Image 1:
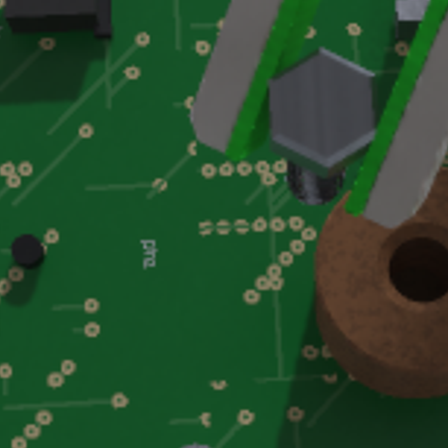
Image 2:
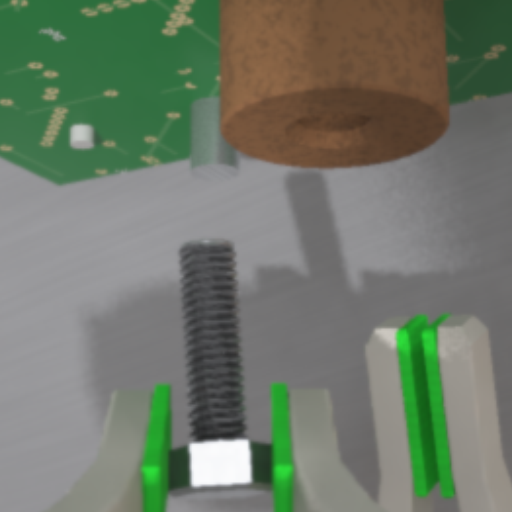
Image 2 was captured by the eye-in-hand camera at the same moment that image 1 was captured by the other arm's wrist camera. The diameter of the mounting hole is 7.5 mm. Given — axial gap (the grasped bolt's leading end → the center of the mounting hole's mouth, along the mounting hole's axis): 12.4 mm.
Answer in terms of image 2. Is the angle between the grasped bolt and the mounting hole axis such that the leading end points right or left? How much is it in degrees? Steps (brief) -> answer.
Leading end at (206, 246)
20 mm back along its center line: (219, 445)
If it were straight, that would be at (206, 444)
The difference has a component of 12.2 px right
At about 10.34 px/mm, that's 12.2 / 10.34 = 1.2 mm
Its back end leans asin(1.2 / 20) = 3° that way, so its leading end points left
So: 3 deg left

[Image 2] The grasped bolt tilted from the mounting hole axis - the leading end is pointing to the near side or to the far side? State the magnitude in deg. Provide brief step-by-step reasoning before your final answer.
If it were straight, the grasped bolt would be seen about 73° from end-on
It's seen about 76° from end-on
Its back end leans 76 - 73 = 3° to the far side, so its leading end points to the near side
So: 3 deg to the near side
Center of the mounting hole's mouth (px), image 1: (423, 266)
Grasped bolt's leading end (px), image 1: (314, 178)
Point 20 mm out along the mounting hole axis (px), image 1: (437, 212)
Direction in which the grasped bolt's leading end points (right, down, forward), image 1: [-0.10, 0.16, 0.98]
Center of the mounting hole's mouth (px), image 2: (334, 131)
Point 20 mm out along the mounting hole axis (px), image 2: (339, 319)
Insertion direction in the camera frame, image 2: [0.00, -0.95, 0.32]
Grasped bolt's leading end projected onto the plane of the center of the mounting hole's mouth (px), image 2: (207, 131)
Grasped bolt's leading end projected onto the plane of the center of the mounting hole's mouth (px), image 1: (314, 214)

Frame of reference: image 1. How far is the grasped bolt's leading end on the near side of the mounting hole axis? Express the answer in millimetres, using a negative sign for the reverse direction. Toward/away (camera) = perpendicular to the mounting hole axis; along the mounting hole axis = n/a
-4.4
